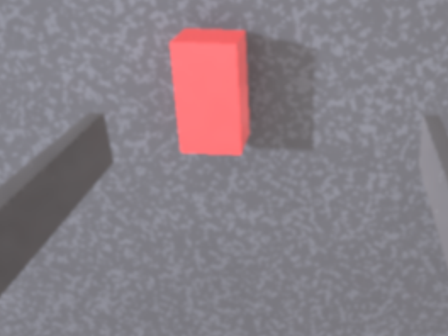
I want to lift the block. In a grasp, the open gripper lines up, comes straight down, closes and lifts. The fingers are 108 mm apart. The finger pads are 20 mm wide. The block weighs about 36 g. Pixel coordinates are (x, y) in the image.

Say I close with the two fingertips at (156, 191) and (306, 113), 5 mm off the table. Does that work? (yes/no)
no
